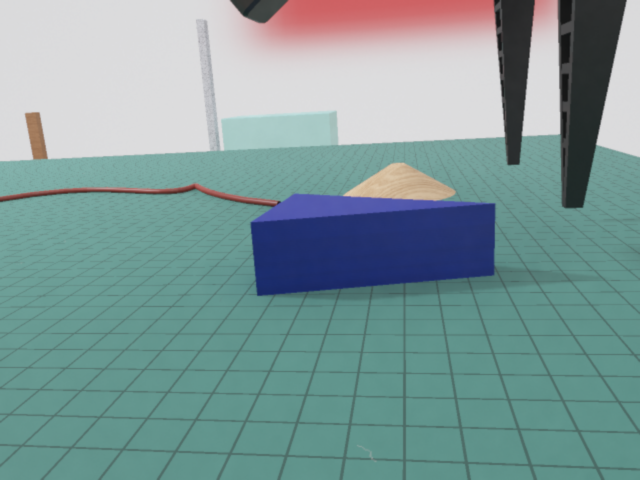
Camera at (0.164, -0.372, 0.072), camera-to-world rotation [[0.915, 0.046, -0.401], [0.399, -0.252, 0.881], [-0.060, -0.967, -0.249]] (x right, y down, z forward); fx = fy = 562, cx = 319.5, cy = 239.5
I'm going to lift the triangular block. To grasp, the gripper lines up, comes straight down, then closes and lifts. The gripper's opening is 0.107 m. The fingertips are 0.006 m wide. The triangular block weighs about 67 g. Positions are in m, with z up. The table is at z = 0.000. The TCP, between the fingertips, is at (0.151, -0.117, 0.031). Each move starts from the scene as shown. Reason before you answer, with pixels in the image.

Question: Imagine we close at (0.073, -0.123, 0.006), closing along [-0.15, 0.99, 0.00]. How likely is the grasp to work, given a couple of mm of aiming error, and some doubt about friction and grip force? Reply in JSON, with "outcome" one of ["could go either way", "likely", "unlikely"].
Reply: Open fingertips: (335, 267) and (378, 210)
Their height above the table: 0.006 m
Way in: a finger hits the triangular block at (322, 213).
Answer: {"outcome": "unlikely"}

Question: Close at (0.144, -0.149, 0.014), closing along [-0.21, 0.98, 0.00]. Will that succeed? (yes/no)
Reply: Open fingertips: (532, 284) and (496, 210)
Their height above the table: 0.014 m
Way in: clear.
Between the pads: nothing. They close 0.003 m to the side of it.
Answer: no

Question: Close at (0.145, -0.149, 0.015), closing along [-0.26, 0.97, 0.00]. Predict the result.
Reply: Open fingertips: (543, 279) and (492, 207)
Their height above the table: 0.015 m
Way in: clear.
Between the pads: nothing. They close 0.004 m to the side of it.
Answer: The fingers miss it, and close on air.

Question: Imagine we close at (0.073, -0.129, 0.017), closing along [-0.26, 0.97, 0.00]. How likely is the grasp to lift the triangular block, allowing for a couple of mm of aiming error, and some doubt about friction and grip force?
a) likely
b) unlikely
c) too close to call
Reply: Open fingertips: (343, 243) and (364, 193)
Their height above the table: 0.017 m
Way in: a finger hits the triangular block at (333, 217).
Answer: b

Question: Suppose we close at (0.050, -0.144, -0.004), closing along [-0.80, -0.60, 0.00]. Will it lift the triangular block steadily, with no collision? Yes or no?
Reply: Open fingertips: (185, 278) and (407, 250)
Their height above the table: -0.004 m
Way in: a finger hits the table at (175, 273).
Answer: No

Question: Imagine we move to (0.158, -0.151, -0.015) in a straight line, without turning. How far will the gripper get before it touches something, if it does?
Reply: Path of the gripper's tip: (536, 181) to (544, 312)
Height above the table: 0.031 m to -0.015 m
After 0.040 m, a finger hits the table at (509, 233).
Answer: About 0.040 m
